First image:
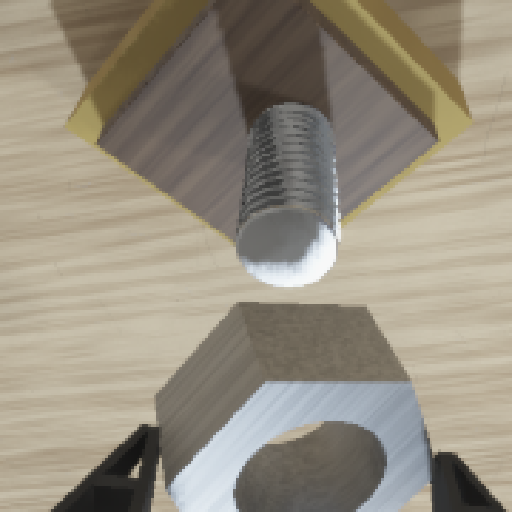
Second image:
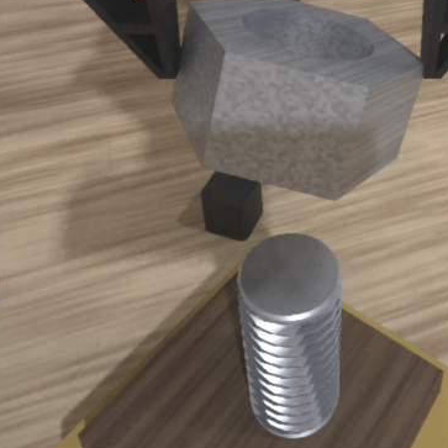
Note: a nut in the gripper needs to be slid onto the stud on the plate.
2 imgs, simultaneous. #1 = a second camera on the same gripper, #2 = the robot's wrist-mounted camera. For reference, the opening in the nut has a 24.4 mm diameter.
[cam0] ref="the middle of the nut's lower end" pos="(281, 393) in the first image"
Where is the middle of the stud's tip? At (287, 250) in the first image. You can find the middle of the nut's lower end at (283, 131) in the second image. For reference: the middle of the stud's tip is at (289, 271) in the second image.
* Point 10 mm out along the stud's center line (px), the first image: (285, 280)
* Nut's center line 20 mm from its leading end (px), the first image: (311, 478)
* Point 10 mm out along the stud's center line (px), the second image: (288, 240)
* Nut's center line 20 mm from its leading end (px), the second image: (308, 34)
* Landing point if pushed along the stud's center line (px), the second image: (289, 271)
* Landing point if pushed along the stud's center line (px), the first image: (287, 250)
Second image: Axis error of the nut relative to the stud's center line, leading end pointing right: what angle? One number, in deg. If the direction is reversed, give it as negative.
-15.0
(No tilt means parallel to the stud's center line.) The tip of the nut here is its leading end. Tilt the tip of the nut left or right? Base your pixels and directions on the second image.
Right
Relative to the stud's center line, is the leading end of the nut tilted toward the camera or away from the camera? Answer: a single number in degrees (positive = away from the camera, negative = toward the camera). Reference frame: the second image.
-10.8
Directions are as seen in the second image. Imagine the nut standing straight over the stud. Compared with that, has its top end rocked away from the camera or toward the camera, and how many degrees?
Away from the camera, 10.8 degrees.
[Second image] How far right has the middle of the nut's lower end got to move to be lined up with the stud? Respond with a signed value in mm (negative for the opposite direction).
-0.1
